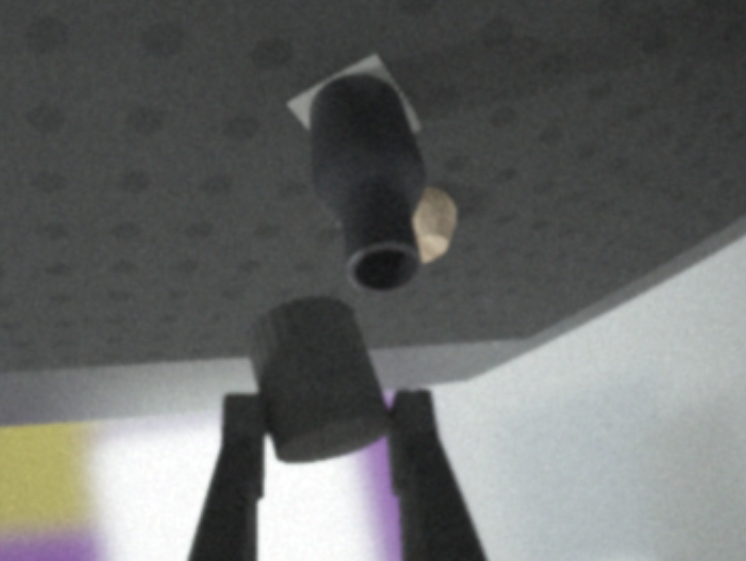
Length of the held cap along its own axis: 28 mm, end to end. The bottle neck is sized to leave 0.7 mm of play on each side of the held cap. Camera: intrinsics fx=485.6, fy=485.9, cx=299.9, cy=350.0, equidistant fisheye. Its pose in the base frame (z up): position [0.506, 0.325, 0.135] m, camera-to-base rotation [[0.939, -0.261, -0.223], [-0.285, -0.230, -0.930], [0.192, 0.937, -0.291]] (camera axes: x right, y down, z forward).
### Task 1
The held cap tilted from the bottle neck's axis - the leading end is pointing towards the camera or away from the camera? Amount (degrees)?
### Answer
5° towards

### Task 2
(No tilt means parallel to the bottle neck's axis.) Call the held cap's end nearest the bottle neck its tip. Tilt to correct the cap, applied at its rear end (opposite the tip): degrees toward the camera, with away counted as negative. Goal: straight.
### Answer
5°
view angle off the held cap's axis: 60°
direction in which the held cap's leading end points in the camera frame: [-0.25, -0.85, 0.47]

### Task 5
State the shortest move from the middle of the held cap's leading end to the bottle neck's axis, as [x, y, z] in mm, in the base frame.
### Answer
[20.5, -8.7, 4.7]
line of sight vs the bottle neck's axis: 49°

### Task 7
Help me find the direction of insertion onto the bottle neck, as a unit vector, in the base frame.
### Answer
[0.09, -0.30, -0.95]
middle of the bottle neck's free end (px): x=385, y=270

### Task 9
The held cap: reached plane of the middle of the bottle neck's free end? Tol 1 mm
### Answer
no
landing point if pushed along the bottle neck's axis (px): x=299, y=264

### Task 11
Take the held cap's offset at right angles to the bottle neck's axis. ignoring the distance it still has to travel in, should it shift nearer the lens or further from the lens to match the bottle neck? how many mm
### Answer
further from the lens, 5 mm

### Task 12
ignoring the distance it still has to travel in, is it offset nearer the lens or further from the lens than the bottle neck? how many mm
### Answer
nearer the lens, 5 mm
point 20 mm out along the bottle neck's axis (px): x=395, y=333

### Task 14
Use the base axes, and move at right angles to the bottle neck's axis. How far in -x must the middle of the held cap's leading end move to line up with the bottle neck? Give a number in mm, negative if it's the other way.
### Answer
-21
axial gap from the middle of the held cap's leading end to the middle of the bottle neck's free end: 20 mm

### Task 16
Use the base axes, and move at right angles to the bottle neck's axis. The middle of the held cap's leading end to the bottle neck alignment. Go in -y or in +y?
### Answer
-y
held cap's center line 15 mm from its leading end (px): x=317, y=387

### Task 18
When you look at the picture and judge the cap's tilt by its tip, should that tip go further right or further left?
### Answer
The tip should go further right.

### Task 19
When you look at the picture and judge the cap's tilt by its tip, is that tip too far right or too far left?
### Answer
The tip is too far left.
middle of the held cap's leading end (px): x=300, y=330

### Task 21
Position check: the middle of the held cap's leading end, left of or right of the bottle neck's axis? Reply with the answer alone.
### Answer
left
